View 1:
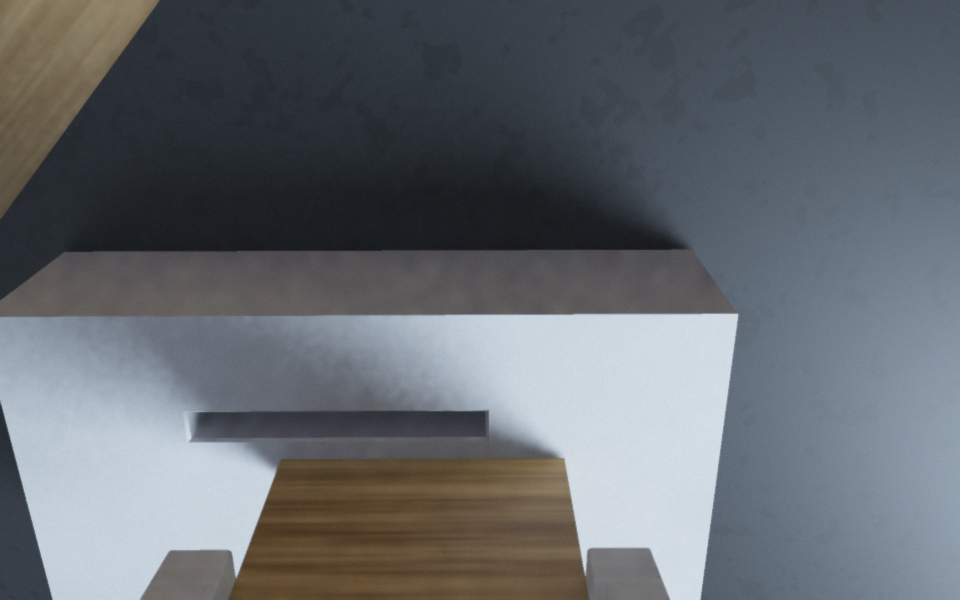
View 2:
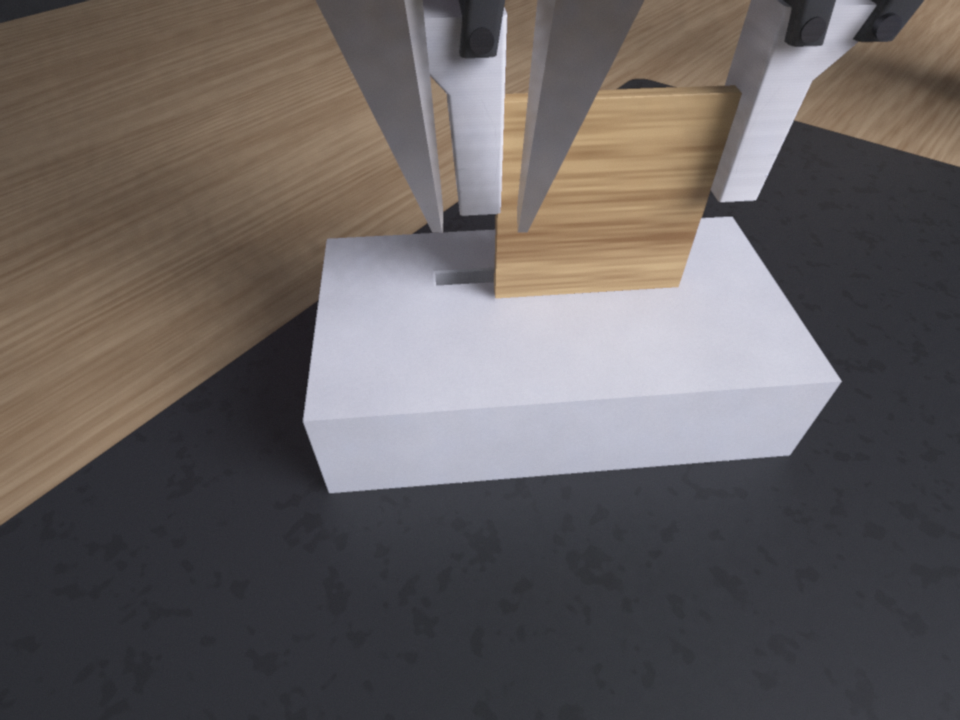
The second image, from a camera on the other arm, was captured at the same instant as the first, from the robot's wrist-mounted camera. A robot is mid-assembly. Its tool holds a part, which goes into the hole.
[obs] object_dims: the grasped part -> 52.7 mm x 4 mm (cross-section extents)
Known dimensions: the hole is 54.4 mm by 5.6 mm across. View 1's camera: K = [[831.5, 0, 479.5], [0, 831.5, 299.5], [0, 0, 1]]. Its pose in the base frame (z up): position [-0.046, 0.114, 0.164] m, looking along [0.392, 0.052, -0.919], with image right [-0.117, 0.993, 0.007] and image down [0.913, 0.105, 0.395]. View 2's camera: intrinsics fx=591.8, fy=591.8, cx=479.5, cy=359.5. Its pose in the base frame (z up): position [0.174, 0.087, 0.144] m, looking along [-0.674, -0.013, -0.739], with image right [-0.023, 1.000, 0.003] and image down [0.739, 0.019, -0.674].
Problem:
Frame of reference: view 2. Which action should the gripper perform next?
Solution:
Shift the part 17.2 mm left and 4.5 mm to the far side. Then slide it straight in.
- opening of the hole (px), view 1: (337, 426)
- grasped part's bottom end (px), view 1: (423, 466)
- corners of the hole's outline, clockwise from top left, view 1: (185, 413), (485, 412), (485, 438), (190, 439)
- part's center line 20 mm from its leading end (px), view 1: (416, 537)
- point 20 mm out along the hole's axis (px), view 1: (318, 492)
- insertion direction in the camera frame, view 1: [-0.01, -0.39, 0.92]
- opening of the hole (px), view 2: (528, 272)
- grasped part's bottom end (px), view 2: (586, 288)
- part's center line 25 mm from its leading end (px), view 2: (599, 213)
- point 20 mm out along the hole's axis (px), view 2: (532, 214)
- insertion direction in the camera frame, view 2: [0.00, 0.67, 0.74]
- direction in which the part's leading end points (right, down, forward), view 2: [0.00, 0.67, 0.74]
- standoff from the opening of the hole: 0.2 mm
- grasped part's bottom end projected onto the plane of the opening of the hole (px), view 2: (586, 289)
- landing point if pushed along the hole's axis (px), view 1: (423, 466)
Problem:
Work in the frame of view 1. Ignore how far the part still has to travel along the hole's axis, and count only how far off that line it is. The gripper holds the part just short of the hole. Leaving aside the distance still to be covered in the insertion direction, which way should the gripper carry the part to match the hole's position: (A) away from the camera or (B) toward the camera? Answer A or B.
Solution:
B
